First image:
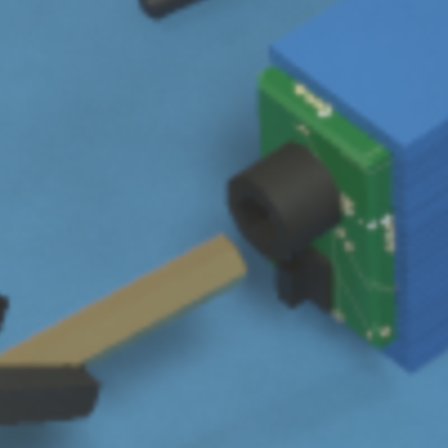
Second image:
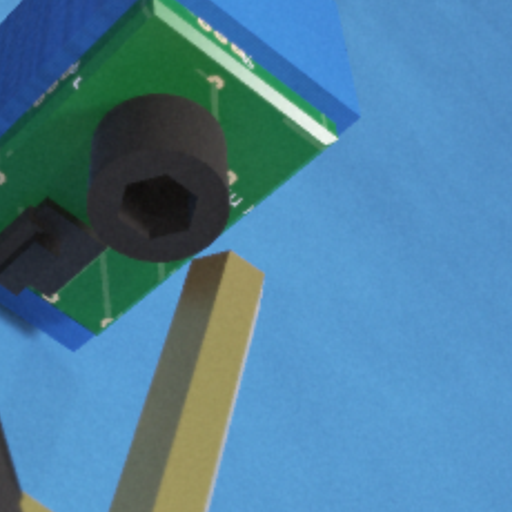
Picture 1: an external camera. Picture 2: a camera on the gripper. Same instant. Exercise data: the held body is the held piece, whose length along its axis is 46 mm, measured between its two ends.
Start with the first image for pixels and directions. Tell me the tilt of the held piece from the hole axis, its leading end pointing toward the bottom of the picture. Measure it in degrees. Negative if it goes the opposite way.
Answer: +4
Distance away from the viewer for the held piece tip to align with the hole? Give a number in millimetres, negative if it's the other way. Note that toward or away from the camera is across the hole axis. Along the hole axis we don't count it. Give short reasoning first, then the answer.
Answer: The first image: leading end at (235, 256), hole at (257, 219)
The second image: leading end at (226, 279), hole at (157, 207)
Let g be the gap along the axis, d the offset away from the first image's camera, and s the offset downward in the first image
s ≈ 2.9 mm
In the first image it looks 5.5 mm out along the axis: 0.9 g + 0.44 d = 5.5
In the second image it looks 6.5 mm across the axis (right is positive): -0.99 d + 0.17 s = 6.5
Solving: g = 9.1 mm, d = -6.1 mm
Answer: +6.1
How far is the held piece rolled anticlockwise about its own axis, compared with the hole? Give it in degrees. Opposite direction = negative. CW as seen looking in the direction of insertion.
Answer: +8
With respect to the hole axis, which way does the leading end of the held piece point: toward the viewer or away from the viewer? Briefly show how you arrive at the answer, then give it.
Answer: If it were straight, the held piece would be seen about 64° from end-on
It's seen about 75° from end-on
Its rear end leans 75 - 64 = 11° away from the viewer, so its leading end points toward the viewer
Answer: Toward
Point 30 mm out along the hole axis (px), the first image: (98, 320)
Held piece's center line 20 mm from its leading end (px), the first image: (116, 321)
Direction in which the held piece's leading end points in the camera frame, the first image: [0.84, -0.47, 0.26]
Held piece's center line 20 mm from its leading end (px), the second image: (186, 418)
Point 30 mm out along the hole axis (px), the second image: (155, 419)
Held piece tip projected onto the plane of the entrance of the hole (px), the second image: (223, 222)
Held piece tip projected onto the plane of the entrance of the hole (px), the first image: (283, 225)
